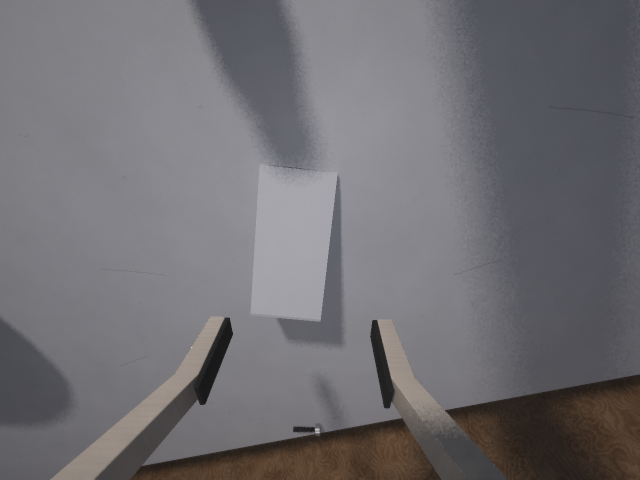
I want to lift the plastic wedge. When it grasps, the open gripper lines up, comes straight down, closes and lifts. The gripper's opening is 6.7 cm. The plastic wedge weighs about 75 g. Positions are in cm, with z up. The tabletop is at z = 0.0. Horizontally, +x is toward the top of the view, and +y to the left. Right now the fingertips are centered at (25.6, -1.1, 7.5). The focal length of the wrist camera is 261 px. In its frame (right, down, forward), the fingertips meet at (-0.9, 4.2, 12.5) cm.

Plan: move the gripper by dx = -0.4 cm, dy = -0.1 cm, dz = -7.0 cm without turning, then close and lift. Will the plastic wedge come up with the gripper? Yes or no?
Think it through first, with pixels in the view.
Open fingertips: (264, 256) and (357, 257)
Their height above the table: 0.5 cm
Way in: a finger hits the plastic wedge at (252, 278).
Answer: No

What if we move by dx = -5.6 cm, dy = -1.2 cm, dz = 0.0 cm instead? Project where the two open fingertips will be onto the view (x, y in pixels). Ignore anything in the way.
(267, 396) and (382, 398)

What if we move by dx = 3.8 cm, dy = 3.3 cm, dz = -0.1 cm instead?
(139, 256) and (299, 258)

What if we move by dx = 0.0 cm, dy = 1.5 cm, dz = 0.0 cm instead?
(201, 324) and (340, 327)

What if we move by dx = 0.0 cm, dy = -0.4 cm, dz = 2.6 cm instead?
(220, 374) and (390, 377)
